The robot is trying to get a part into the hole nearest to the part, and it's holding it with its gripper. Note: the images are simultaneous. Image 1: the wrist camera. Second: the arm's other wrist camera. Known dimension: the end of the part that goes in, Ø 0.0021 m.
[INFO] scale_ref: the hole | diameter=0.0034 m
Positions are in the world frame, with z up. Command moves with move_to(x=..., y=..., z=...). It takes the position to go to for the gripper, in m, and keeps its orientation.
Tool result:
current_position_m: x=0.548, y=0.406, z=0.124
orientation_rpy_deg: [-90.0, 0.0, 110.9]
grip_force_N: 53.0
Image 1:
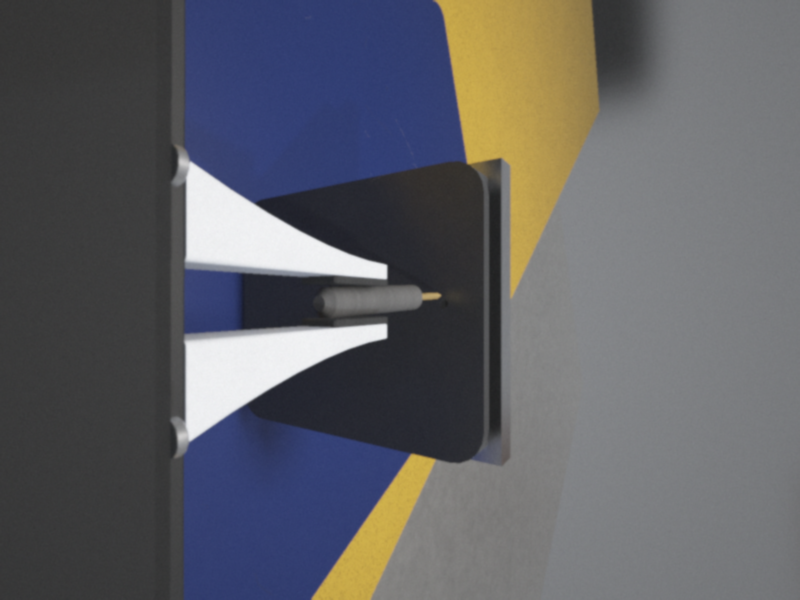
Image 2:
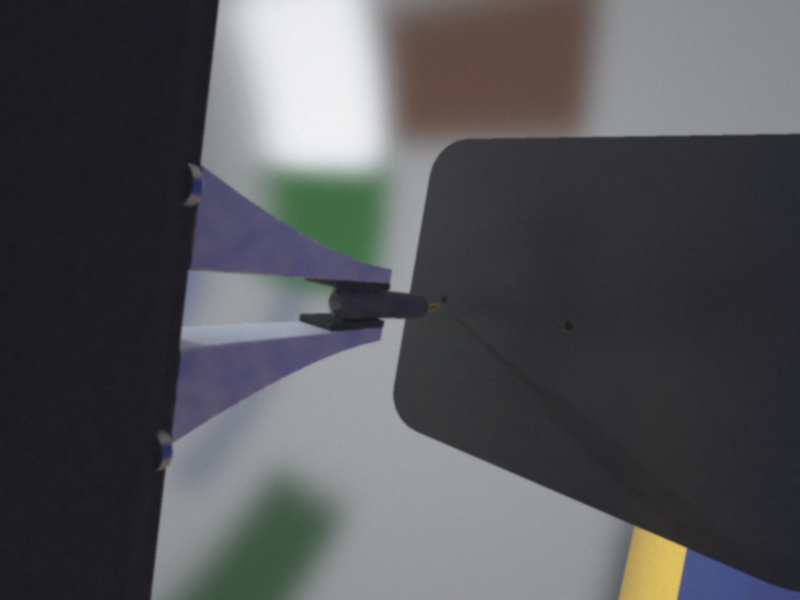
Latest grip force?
53.0 N
